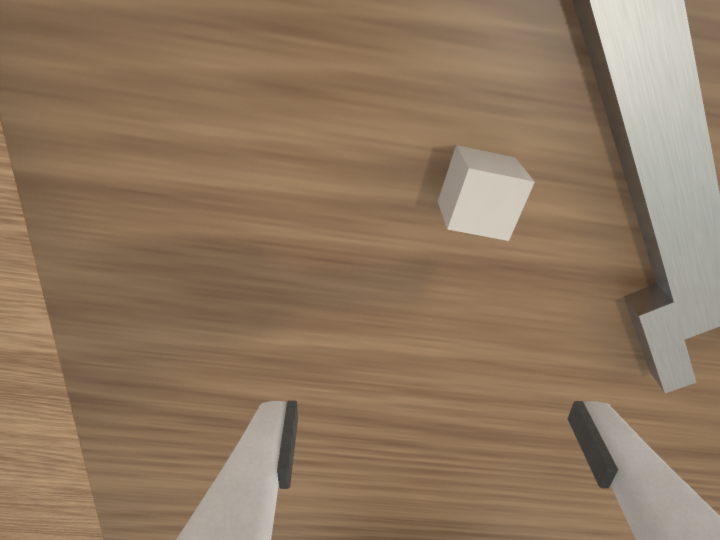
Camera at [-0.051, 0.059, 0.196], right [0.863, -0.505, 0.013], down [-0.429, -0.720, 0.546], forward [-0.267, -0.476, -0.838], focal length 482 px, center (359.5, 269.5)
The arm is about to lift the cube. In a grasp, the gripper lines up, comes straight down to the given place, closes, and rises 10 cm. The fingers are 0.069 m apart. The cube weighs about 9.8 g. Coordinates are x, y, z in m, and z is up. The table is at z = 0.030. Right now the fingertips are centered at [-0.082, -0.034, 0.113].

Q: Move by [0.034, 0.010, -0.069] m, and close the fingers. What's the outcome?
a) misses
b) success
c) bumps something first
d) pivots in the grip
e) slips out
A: b

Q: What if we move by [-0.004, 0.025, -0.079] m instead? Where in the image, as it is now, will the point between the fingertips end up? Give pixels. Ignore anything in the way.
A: [365, 204]

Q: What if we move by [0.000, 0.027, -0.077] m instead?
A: [371, 196]

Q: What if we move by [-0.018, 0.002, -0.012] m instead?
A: [367, 392]

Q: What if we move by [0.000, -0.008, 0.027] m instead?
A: [468, 529]
